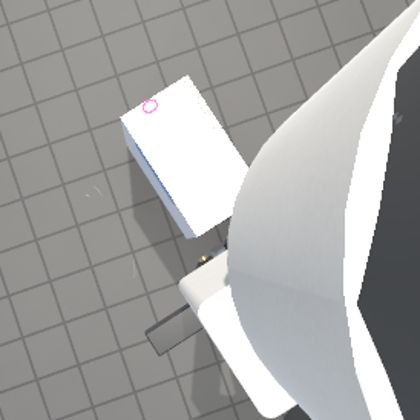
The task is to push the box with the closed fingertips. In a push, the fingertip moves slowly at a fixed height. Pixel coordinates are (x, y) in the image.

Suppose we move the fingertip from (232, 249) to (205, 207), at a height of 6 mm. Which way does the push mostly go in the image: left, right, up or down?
up

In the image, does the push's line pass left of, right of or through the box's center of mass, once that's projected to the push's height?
Through it

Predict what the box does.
It slides along with almost no turn.
